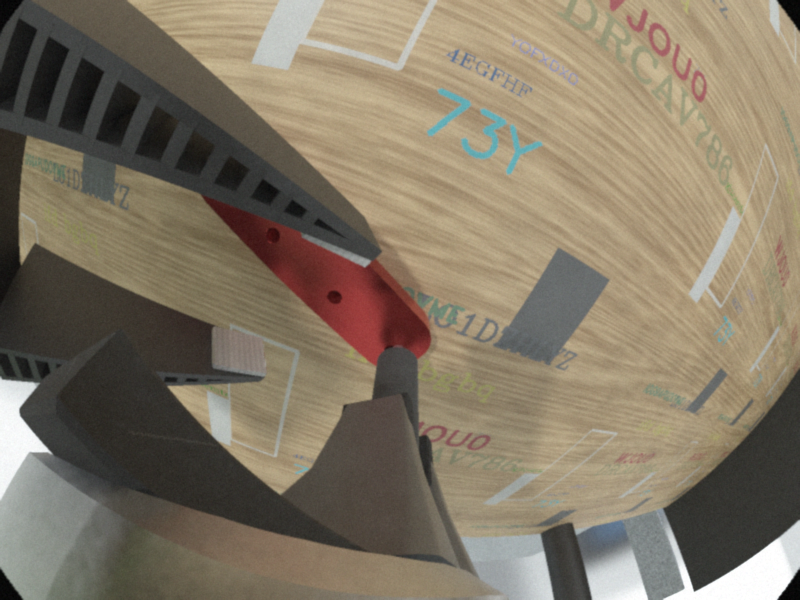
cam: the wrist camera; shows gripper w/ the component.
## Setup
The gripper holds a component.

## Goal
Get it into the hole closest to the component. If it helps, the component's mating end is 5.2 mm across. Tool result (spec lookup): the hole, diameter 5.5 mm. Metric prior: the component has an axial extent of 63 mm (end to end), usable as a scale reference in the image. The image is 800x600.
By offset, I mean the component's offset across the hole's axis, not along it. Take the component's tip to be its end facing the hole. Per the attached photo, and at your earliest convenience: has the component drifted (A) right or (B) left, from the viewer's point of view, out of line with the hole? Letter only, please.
A

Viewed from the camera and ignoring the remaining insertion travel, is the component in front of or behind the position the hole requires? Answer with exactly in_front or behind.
in_front

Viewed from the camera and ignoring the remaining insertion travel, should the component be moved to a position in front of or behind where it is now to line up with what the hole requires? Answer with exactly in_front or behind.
behind

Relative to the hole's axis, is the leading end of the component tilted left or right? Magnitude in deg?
1° right
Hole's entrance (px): (390, 351)
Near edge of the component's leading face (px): (398, 344)
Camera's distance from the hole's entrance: 11.8 cm
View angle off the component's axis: 39°
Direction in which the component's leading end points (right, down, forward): [0.03, -0.50, 0.87]

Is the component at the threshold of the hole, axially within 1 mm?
Yes
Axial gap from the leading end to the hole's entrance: 0.000 m
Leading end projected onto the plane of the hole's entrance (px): (398, 349)
